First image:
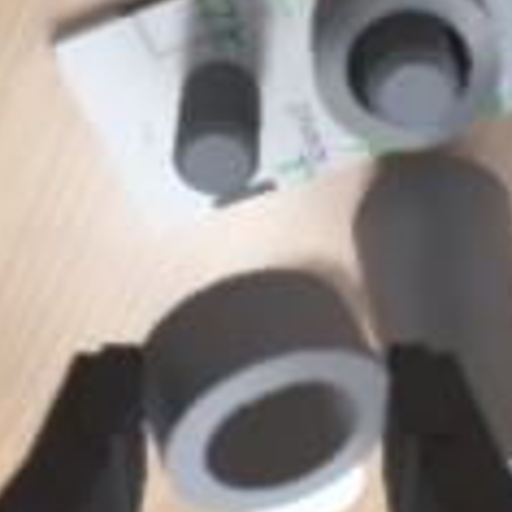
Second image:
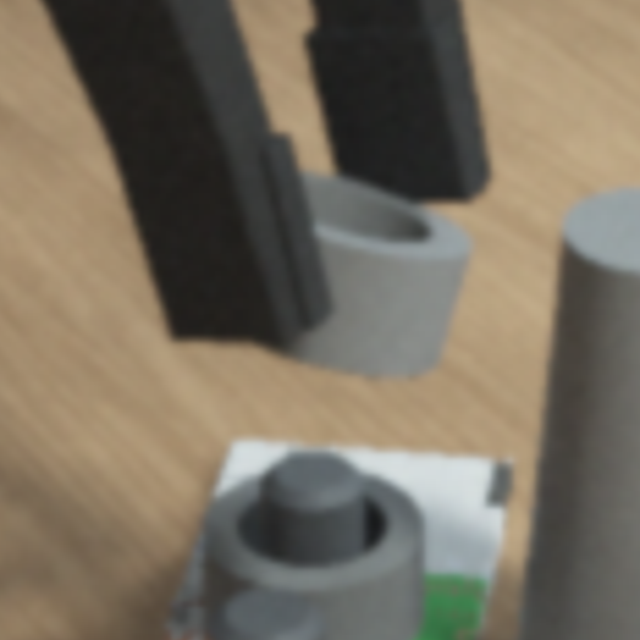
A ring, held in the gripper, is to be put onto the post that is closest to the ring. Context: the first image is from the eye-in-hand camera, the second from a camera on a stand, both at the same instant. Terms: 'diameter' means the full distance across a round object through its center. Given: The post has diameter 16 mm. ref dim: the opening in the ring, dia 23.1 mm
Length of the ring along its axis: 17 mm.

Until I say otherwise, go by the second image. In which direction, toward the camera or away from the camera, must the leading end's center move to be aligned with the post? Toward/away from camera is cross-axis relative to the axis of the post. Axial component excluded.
Toward
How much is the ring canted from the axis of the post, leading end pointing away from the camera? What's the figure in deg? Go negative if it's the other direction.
-12.9
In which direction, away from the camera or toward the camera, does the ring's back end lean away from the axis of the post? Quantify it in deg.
Away, 12.9 deg
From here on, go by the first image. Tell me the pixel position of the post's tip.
[216, 164]
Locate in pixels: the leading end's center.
[243, 353]
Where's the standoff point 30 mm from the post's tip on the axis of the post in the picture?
[209, 265]
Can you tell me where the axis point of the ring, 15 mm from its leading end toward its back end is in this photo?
[277, 428]
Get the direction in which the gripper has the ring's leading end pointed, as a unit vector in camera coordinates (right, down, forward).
[-0.33, -0.65, 0.69]
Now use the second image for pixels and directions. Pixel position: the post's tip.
[267, 611]
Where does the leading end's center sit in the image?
[316, 329]
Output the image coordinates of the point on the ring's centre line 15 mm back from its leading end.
[345, 225]
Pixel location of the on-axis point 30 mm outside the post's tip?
[263, 431]
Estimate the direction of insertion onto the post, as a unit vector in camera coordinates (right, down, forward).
[-0.04, 0.87, 0.49]
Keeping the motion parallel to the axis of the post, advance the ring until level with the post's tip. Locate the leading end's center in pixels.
[319, 602]
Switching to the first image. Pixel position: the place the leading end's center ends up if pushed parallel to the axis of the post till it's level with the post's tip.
[247, 188]
